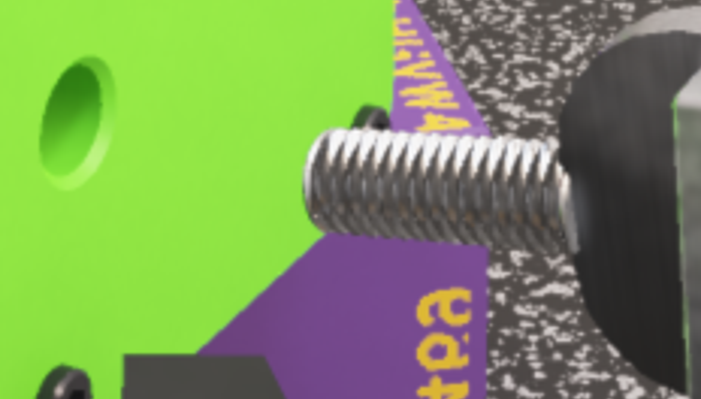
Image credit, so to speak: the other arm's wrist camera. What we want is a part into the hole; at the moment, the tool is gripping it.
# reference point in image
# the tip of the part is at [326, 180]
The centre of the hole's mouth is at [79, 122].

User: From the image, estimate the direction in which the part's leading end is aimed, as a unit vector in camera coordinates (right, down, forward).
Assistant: [-0.84, -0.02, 0.54]
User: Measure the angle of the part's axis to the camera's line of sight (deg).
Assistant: 60°
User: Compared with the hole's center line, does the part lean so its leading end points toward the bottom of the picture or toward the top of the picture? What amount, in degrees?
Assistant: Down, 8°
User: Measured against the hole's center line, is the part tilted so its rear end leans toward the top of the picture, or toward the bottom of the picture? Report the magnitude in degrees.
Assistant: Up, 8°
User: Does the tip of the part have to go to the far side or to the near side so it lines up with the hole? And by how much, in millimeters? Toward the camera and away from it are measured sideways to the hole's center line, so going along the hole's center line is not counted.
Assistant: Near side, 0.1 mm
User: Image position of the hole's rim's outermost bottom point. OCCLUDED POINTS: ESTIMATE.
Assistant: [65, 179]
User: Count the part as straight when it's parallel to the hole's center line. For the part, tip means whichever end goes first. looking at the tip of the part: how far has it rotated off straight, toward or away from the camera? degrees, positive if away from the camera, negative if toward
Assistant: +5°
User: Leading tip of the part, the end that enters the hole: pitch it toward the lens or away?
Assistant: Toward the lens
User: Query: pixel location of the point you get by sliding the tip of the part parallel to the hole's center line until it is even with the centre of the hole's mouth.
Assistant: [80, 120]
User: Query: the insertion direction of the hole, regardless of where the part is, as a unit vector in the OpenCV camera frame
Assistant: [-0.86, -0.18, 0.48]
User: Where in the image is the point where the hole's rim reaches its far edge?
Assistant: [107, 129]
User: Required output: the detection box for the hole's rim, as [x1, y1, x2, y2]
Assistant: [46, 66, 110, 179]
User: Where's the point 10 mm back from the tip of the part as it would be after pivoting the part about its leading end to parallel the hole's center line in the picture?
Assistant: [492, 220]
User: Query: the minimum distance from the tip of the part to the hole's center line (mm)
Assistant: 0.2 mm
